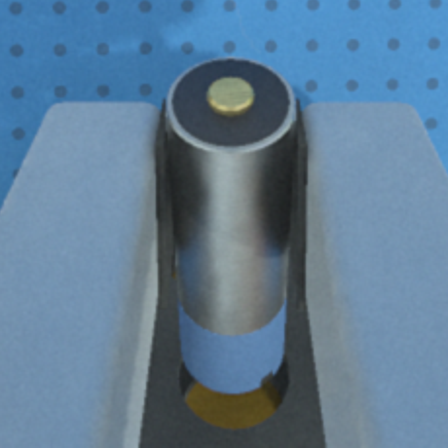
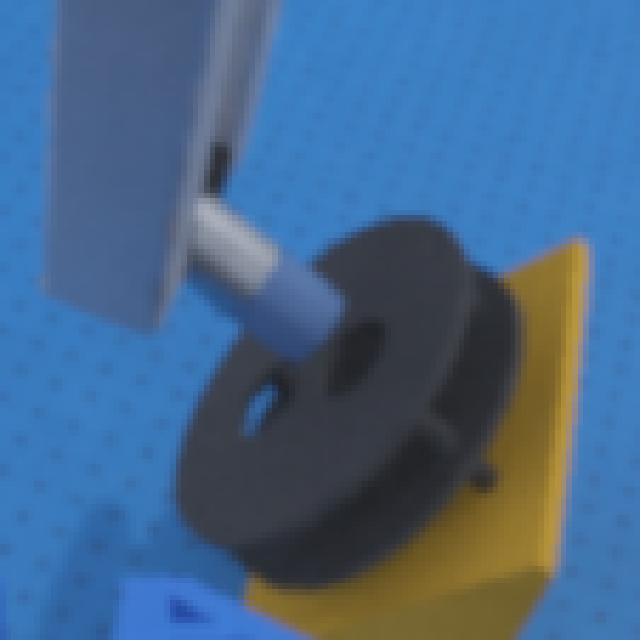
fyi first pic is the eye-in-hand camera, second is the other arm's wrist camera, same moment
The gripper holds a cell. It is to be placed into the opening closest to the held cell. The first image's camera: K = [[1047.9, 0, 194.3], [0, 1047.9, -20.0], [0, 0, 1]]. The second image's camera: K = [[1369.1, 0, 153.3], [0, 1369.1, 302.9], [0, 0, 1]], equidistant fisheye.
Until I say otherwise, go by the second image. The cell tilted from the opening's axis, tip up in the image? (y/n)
yes
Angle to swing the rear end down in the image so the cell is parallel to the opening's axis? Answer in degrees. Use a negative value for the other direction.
-3.0
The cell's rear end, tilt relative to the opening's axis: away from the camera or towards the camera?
away
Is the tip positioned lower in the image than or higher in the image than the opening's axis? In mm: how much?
0.0 mm
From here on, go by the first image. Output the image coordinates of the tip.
[232, 346]
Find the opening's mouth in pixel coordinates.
[233, 372]
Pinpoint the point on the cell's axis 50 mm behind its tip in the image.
[230, 100]
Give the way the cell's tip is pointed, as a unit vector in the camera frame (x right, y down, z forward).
[0.03, 0.76, 0.65]
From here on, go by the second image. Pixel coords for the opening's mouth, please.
[351, 358]
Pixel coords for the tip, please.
[315, 328]
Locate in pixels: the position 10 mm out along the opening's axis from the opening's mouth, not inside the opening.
[310, 324]
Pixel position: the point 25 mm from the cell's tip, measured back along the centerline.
[200, 241]
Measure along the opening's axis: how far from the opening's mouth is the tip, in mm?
8.9 mm
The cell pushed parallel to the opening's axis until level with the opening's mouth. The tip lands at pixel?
[351, 358]
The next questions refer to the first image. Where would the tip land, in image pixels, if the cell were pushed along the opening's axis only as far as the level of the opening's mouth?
[232, 374]
